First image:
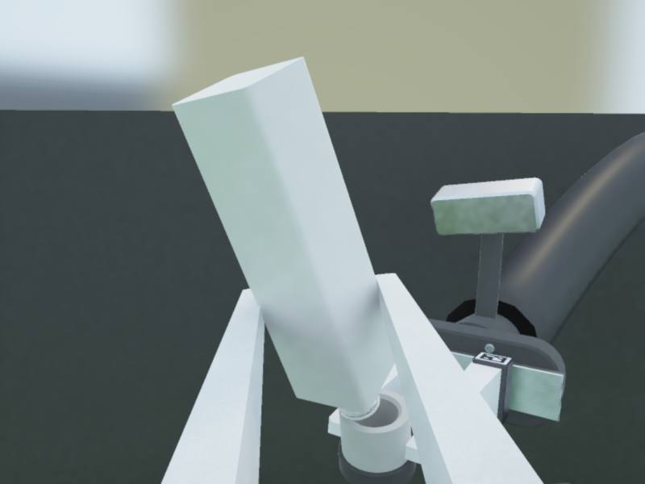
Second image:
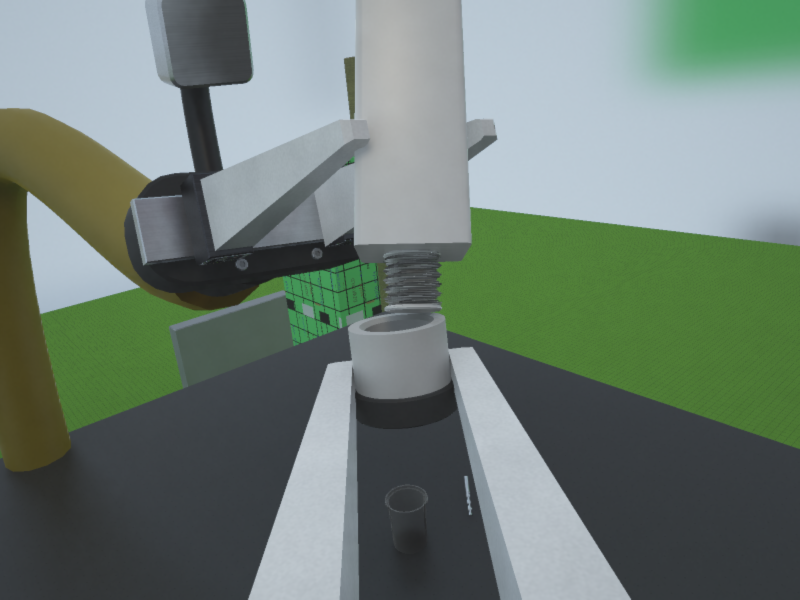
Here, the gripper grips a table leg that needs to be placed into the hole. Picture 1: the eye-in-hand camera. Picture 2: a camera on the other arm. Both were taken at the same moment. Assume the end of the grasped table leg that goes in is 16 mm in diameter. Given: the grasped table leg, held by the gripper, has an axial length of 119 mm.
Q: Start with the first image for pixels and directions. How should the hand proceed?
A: Swing the table leg's tail end 12.3 degrees right and 11.0 degrees away from the camera, pivoting on its tip. Shift the table leg 5.2 mm right. Then push it straight in.
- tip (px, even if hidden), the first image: (359, 404)
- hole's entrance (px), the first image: (374, 409)
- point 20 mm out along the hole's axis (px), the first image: (371, 361)
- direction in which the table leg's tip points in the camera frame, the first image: [0.30, 0.84, 0.44]
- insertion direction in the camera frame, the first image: [0.08, 0.95, 0.29]
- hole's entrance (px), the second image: (396, 322)
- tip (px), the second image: (413, 311)
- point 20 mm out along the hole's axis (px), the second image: (387, 247)
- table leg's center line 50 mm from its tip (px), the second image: (409, 129)
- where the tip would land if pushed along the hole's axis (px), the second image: (413, 318)
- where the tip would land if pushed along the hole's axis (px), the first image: (359, 409)
